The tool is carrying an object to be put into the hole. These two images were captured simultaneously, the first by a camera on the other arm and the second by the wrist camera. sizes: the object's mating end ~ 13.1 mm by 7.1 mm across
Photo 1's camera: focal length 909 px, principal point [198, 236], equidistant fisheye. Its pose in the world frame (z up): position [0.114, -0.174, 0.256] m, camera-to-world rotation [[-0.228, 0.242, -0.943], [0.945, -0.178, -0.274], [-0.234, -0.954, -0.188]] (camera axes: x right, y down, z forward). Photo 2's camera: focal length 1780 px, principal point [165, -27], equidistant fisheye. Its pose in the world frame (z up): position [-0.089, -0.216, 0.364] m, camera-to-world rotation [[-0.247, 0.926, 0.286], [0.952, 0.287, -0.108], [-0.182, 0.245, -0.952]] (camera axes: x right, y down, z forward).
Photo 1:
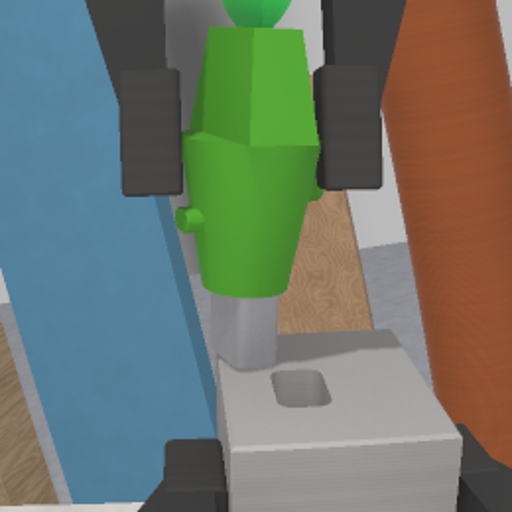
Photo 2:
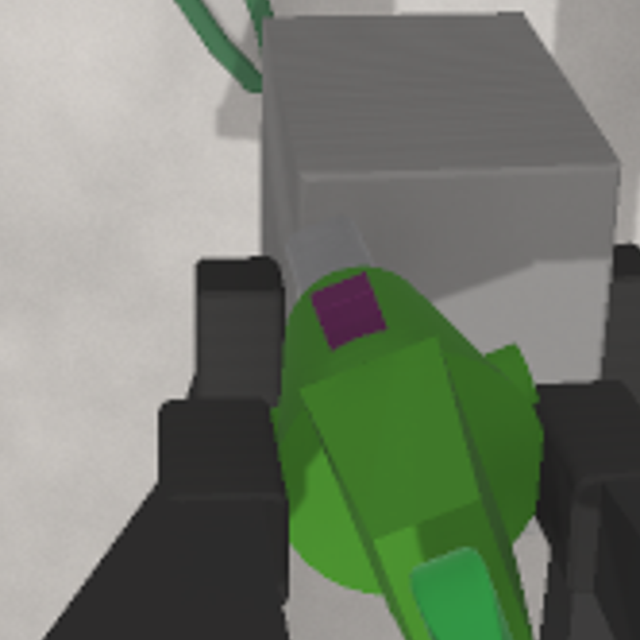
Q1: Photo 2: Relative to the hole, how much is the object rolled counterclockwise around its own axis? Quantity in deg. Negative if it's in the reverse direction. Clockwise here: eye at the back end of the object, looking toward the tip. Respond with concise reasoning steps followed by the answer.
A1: Across its tip, its midline runs from [303, 291] to [370, 265]
Matched to the hole, that would run from [301, 280] to [372, 276]
So it's rolled about 20° counterclockwise
Answer: 20
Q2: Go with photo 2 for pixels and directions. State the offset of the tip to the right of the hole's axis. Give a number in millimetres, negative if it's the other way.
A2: -3.9
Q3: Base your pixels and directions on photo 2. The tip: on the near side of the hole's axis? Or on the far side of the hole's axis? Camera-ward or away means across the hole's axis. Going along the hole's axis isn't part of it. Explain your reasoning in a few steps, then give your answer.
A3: Photo 2: tip at [336, 278], hole at [410, 393]
Photo 1: tip at [241, 354], hole at [300, 387]
Let g be the gap along the axis, d the offset away from photo 2's camera, and s the offset to the right in photo 2
s ≈ -3.9 mm
In photo 2 it looks -12.4 mm out along the axis: 0.53 g + 0.84 d + 0.02 s = -12.4
In photo 1 it looks 5.1 mm out along the axis: 0.92 g - 0.37 d + 0.16 s = 5.1
Solving: g = 0.3 mm, d = -14.8 mm
Answer: near side
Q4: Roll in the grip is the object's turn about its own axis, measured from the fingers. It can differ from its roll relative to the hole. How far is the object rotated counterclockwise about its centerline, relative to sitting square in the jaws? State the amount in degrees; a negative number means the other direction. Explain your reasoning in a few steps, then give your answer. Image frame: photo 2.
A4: Across its tip, its midline runs from [303, 291] to [370, 265]
Square in the fingers, that would run from [301, 280] to [372, 276]
So it's rolled about 20° counterclockwise
Answer: 20
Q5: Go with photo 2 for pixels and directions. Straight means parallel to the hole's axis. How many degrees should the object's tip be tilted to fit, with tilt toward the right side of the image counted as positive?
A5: 3°
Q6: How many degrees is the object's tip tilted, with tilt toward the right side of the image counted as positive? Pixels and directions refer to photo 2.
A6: -3°
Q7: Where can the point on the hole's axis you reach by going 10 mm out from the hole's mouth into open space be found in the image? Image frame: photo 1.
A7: [300, 323]
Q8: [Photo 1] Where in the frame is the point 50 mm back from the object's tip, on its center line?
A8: [253, 37]
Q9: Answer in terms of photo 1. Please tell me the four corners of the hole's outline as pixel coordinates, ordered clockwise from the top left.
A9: [268, 370], [319, 368], [334, 405], [278, 408]
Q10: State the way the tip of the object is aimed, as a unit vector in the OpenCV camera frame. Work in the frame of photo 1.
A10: [-0.03, 0.97, 0.23]
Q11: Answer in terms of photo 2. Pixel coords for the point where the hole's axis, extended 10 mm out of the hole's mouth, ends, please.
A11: [425, 448]
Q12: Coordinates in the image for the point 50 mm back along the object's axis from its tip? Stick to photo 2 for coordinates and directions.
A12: [454, 592]
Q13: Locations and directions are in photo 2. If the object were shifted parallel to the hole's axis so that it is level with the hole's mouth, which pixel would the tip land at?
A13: [336, 276]
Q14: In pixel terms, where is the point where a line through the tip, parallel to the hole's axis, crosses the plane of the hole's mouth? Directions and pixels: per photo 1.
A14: [241, 357]
